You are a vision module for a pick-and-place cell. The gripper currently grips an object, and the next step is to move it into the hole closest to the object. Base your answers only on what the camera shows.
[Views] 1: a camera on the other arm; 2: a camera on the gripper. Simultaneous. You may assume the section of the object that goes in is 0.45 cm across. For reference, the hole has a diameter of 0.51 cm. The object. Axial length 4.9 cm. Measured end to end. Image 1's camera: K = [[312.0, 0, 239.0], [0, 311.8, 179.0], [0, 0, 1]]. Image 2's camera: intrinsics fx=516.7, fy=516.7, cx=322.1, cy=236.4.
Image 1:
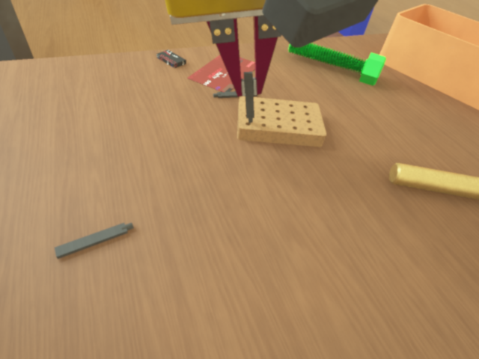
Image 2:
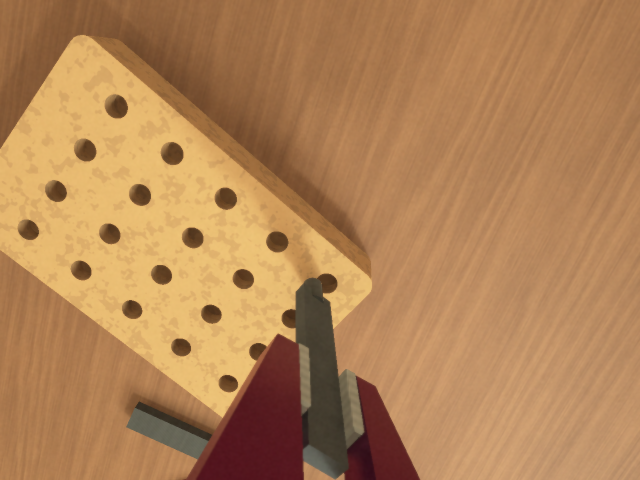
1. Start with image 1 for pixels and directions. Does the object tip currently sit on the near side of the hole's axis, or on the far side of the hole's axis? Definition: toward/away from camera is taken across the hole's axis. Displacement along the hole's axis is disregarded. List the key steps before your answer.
Image 1: tip at (250, 121), hole at (248, 123)
Image 2: tip at (312, 285), hole at (326, 283)
Let g be the gap along the axis, d the offset away from image 1's camera, and s the offset to the right in image 1
s ≈ 2.1 mm
In image 1 it looks 2.4 mm out along the axis: 0.8 g + 0.6 d = 2.4
In image 2 it looks -3.1 mm across the axis (right is positive): -0.63 d - 0.78 s = -3.1
Solving: g = 1.3 mm, d = 2.3 mm
Answer: far side

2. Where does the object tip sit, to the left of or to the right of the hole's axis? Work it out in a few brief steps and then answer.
Tip at (250, 121), hole at (248, 123)
Gap along the axis ≈ 1.2 mm
Pushed straight in, it lands at (250, 122)
Its miss has a component of 2.3 px right
Scale that way ≈ 1.06 px/mm
Offset = 2.3 / 1.06 = 2.2 mm
Answer: right

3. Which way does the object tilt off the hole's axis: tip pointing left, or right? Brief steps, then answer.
Tip at (250, 121)
30 mm back along its center line: (249, 93)
If it were straight, that would be at (254, 93)
The difference has a component of 5.8 px left
At about 1.15 px/mm, that's 5.8 / 1.15 = 5.0 mm
Its back end leans asin(5.0 / 30) = 10° that way, so its tip points right
Answer: right

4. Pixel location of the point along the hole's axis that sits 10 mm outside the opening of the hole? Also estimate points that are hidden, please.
(249, 115)

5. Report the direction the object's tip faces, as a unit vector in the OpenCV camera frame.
[0.07, 0.69, 0.72]

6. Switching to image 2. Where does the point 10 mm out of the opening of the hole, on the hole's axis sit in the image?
(323, 302)

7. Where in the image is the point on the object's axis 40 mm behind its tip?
(319, 414)

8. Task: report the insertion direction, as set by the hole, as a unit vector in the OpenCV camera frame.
[0.07, -0.31, 0.95]

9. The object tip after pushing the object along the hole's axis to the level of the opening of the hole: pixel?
(312, 283)

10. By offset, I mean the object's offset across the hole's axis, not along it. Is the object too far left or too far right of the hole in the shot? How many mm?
Left, 3.1 mm

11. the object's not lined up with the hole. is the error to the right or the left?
to the left
